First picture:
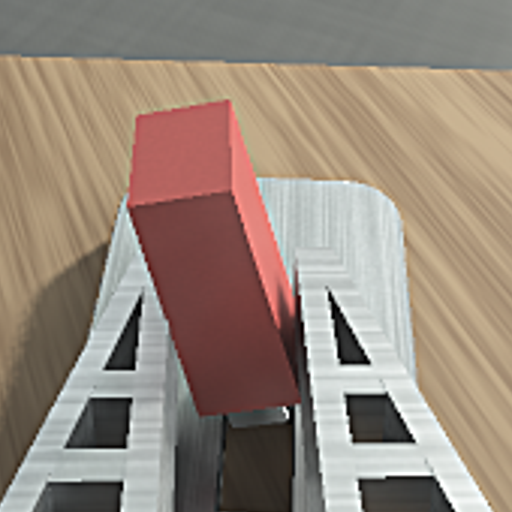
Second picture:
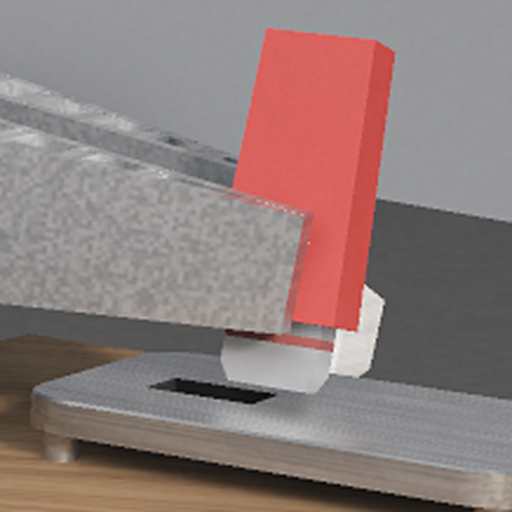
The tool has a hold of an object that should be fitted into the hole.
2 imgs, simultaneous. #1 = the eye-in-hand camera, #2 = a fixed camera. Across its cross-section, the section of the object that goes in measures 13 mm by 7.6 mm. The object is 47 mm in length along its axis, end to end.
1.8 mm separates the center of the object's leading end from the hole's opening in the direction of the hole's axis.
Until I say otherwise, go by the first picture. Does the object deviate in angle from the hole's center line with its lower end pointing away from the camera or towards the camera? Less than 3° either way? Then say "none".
none

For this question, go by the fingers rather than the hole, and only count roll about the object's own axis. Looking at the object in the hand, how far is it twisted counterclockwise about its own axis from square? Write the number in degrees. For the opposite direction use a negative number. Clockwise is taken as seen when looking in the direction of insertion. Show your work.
Across its lower end, its midline runs from (239, 392) to (282, 386)
Square in the fingers, that would run from (239, 392) to (282, 386)
So it's rolled about 0°
Final answer: 0

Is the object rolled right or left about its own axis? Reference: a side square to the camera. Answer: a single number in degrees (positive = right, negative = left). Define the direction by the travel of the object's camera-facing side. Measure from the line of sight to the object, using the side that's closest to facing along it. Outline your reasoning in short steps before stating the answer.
Across its lower end, its midline runs from (239, 392) to (282, 386)
Square to the camera, that would run from (240, 397) to (281, 381)
So it's rolled about 15° left
Final answer: -15

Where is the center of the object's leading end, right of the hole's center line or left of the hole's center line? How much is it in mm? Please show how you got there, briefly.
Lower end at (261, 389), hole at (256, 455)
Gap along the axis ≈ 1.8 mm
Pushed straight in, it lands at (261, 396)
Its miss has a component of 5.7 px right
Scale that way ≈ 7.19 px/mm
Offset = 5.7 / 7.19 = 0.8 mm
Final answer: 0.8 mm right

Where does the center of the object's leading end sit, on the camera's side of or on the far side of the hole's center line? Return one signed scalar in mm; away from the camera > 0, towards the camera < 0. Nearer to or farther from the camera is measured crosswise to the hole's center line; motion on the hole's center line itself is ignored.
8.4

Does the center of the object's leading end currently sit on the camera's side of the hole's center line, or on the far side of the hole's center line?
far side

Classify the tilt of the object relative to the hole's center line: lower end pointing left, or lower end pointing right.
right

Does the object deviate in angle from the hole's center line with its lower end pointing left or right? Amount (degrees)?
10° right
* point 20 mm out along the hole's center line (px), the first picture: (254, 370)
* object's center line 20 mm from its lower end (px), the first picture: (231, 300)
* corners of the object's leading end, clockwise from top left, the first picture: (239, 359), (280, 353), (284, 422), (240, 427)
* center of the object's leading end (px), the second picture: (271, 387)
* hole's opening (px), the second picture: (212, 390)
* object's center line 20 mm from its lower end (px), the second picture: (296, 240)
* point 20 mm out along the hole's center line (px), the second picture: (225, 246)
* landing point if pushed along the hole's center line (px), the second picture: (270, 400)

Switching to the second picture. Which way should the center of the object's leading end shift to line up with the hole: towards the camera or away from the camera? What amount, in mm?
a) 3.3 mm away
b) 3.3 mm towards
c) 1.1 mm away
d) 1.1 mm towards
a

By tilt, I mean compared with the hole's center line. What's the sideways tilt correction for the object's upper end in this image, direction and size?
Left, 4°

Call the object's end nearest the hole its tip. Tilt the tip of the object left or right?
Right
